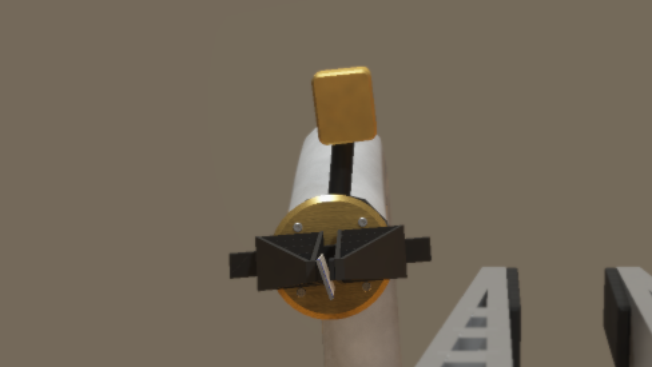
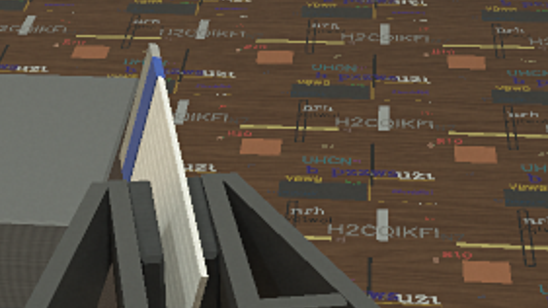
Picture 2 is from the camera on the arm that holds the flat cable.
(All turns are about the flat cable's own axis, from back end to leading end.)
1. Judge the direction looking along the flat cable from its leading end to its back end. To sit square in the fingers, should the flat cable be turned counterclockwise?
no
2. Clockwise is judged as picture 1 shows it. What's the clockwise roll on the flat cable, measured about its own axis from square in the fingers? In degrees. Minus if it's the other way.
-16
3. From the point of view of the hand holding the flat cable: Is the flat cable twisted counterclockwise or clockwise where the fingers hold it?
clockwise
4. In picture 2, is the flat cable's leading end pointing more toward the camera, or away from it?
away
